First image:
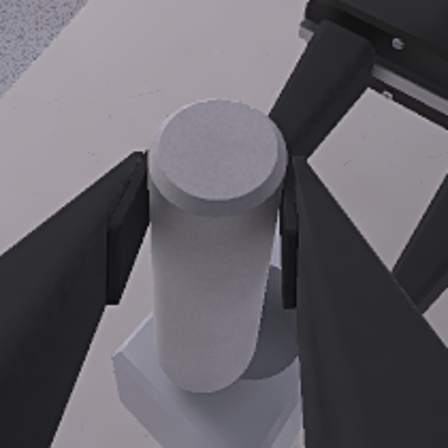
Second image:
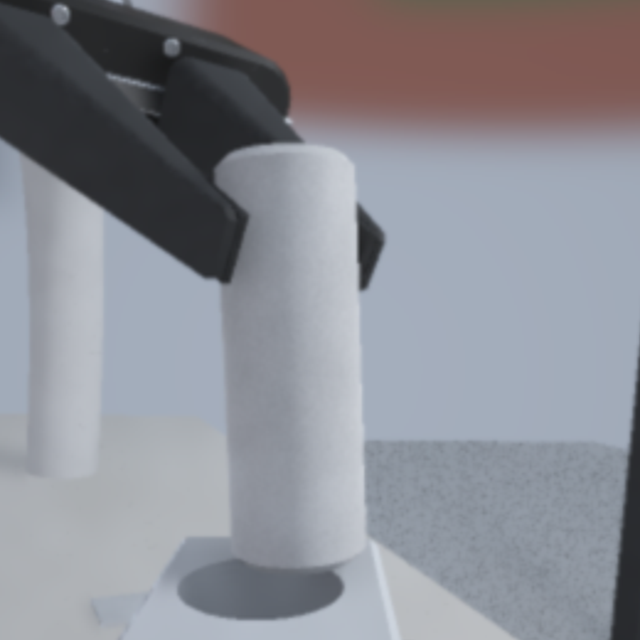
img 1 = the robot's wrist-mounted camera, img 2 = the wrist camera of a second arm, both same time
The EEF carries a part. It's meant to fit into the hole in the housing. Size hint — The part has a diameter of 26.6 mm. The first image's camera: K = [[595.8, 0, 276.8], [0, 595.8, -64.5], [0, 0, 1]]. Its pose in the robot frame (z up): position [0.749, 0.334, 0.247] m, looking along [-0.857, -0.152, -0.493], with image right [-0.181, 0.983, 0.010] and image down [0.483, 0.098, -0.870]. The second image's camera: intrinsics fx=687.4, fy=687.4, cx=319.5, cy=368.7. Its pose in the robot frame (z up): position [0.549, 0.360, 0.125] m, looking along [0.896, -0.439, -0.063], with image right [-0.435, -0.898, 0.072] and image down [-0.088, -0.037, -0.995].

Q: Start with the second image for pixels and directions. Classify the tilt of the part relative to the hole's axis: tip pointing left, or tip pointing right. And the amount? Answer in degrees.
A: Right, 3°
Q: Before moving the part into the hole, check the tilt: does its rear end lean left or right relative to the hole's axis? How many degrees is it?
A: Left, 3°
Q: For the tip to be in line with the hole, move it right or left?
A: Left
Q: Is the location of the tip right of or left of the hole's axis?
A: Right
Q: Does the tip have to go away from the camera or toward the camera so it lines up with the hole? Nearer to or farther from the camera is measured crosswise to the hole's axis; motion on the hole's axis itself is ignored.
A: Toward
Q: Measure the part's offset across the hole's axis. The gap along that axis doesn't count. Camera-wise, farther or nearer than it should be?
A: Farther
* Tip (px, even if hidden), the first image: (205, 335)
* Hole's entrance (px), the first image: (253, 316)
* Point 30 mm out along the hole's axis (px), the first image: (258, 252)
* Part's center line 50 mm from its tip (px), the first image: (213, 226)
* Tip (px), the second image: (299, 554)
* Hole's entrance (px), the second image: (261, 585)
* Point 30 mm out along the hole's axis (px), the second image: (262, 420)
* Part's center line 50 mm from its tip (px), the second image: (289, 301)
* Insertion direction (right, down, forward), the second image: [-0.01, 1.00, 0.06]
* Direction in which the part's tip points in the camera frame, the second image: [0.03, 1.00, 0.07]
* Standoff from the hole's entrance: 2 mm
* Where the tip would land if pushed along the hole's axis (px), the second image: (299, 562)
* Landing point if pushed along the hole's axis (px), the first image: (206, 338)
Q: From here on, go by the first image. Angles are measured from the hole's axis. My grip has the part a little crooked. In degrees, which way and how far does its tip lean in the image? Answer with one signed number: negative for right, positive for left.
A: 2°
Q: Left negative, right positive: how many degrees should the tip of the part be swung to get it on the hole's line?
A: 2°
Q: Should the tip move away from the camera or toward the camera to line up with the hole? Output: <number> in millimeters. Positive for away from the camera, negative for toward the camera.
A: 5
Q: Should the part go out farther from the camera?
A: Yes
